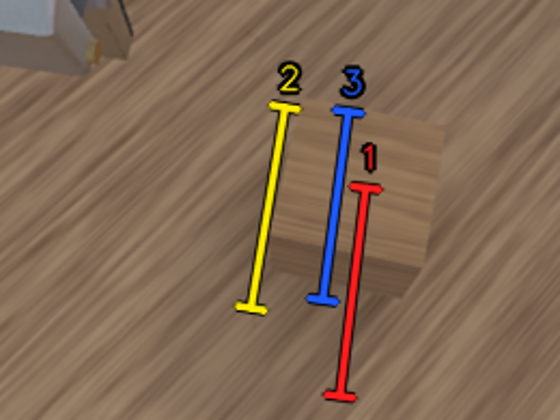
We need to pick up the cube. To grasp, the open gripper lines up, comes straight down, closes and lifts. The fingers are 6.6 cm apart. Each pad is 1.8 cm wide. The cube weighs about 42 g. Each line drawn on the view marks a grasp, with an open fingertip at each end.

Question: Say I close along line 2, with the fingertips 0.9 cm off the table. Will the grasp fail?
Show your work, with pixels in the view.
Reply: Open fingertips: (251, 308) and (285, 107)
Way in: clear.
The fingers overlap it by 3.2 cm from their tips.
Width at the pads: 4.0 cm
Once gripped, the pads press on it head-on.
Weight: about 42 g
Center of mass: (353, 202), 2.0 cm horizontally from the middle of where it's gripped
The pads can hold that.
Answer: No
